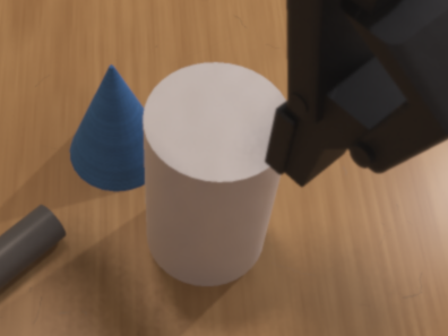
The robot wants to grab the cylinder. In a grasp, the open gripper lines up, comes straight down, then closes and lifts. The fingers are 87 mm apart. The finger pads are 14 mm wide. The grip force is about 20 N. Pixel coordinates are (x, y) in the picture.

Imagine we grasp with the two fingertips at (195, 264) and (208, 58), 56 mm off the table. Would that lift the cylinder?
Yes.
